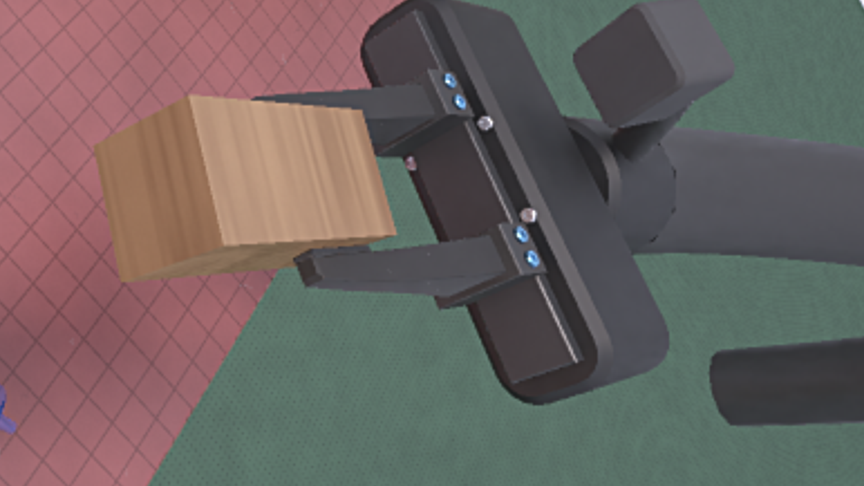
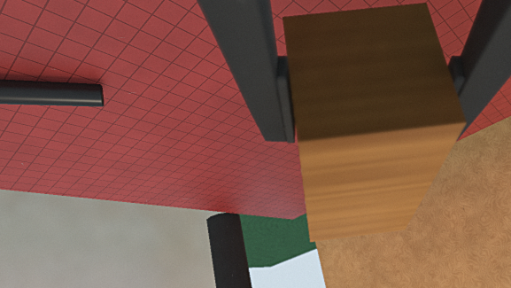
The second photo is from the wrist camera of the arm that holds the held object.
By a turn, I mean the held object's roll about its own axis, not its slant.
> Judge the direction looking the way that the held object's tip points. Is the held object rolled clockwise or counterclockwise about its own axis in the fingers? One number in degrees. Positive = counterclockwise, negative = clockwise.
8
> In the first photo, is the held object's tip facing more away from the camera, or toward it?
Toward
